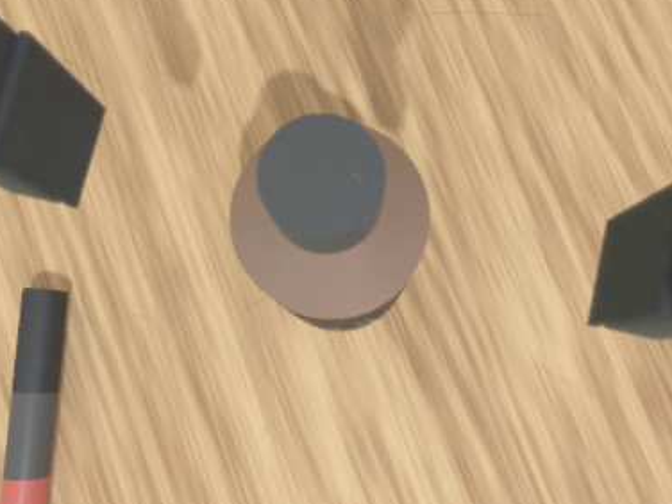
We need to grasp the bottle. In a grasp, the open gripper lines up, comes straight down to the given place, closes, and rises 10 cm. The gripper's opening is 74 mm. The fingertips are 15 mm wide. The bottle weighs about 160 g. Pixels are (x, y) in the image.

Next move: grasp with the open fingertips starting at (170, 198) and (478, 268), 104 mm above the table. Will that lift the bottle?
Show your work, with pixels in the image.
Way in: clear.
The fingers overlap it by 12 mm from their tips.
Width at the pads: 26 mm
Once gripped, the pads press on it about 10° from head-on.
Weight: about 160 g
Center of mass: (335, 240), 9 mm horizontally from the middle of where it's gripped
The pads can hold that.
Answer: Yes
